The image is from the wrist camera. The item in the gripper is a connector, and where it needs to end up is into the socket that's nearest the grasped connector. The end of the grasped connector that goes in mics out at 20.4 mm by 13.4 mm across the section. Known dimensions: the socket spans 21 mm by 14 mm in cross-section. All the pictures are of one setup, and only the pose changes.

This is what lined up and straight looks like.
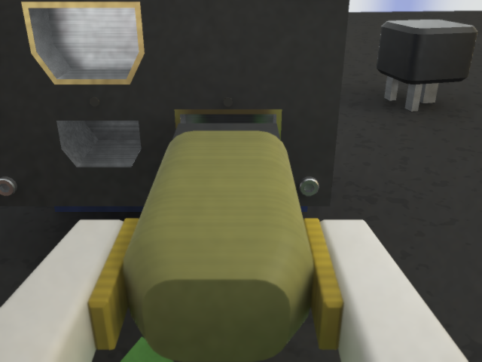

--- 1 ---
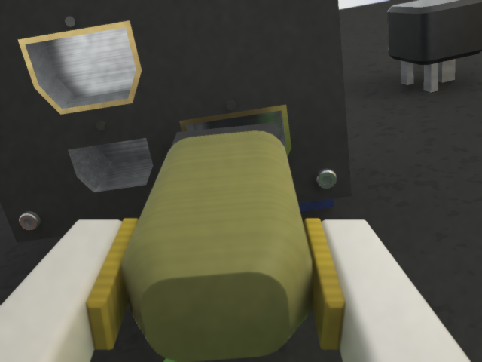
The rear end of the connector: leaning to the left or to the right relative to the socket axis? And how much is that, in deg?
0°
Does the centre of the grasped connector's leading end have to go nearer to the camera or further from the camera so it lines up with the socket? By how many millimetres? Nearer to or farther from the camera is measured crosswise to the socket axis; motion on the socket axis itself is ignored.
nearer, 0.8 mm
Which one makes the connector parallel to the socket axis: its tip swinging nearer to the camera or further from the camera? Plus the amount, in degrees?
0°
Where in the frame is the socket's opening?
(238, 148)
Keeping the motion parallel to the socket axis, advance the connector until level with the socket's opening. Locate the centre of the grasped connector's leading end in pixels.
(229, 150)
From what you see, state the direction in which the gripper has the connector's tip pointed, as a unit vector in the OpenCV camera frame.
[0.01, -0.41, 0.91]

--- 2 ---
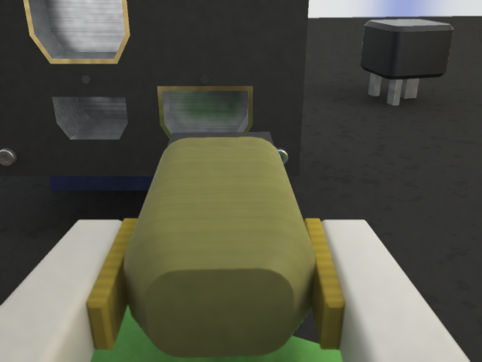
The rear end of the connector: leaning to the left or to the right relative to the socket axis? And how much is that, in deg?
right, 2°
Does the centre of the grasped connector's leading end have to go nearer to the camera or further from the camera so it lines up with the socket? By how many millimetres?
nearer, 3.0 mm
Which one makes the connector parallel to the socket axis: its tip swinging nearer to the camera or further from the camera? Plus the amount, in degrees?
nearer, 3°
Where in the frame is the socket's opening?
(206, 118)
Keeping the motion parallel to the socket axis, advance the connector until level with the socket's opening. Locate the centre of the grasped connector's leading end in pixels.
(224, 133)
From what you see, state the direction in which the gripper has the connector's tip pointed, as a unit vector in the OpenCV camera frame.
[-0.04, -0.38, 0.93]
